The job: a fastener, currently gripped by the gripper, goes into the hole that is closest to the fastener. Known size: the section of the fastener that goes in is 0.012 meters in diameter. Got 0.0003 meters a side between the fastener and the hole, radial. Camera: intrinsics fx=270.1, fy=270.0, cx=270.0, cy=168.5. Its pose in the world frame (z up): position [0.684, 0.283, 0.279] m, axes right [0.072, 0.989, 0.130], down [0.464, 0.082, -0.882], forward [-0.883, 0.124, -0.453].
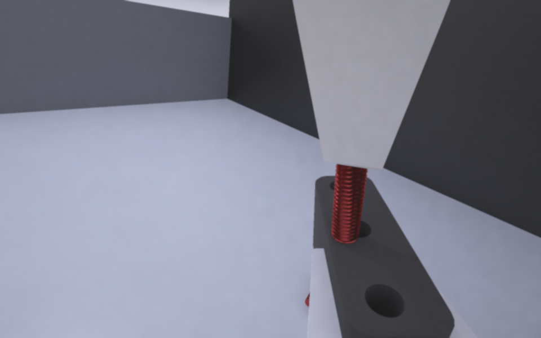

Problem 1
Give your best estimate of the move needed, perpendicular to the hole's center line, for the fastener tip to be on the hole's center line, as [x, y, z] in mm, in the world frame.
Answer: [-4.0, 6.8, 1.2]
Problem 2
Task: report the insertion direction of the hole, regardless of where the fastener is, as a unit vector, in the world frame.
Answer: [0.00, 0.18, -0.98]
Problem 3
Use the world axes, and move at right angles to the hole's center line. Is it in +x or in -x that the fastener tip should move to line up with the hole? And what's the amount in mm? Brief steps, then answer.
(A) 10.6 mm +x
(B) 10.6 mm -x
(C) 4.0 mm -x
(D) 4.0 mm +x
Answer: Move right ≈ 4.8 mm, along [0.39, 0.91, 0.16]
Move away from the camera ≈ 6.4 mm, along [-0.92, 0.39, 0.07]
x: 4.8 × 0.39 + 6.4 × -0.92 = -4.0 mm
=> C
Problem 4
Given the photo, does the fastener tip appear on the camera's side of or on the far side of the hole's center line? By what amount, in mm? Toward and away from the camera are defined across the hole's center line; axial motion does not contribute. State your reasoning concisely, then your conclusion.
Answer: Tip at (344,234), hole at (356,228)
Gap along the axis ≈ 0.2 mm
Pushed straight in, it lands at (344,235)
Its miss has a component of 9.3 px towards the camera
Scale that way ≈ 1.45 px/mm
Offset = 9.3 / 1.45 = 6.4 mm
=> Camera's side, 6.4 mm
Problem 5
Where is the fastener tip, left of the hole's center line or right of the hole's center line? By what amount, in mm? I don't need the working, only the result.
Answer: Left, 4.8 mm
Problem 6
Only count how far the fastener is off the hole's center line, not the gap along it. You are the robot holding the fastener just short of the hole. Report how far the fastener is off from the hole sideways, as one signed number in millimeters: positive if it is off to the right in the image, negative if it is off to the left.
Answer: -4.8 mm
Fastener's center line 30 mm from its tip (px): (350,176)
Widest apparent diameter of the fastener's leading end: 27 px
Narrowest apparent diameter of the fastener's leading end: 17 px
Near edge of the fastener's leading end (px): (343,244)
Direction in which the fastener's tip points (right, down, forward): [0.05, 0.88, 0.48]
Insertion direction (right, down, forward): [0.05, 0.88, 0.47]
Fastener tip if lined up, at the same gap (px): (356,227)
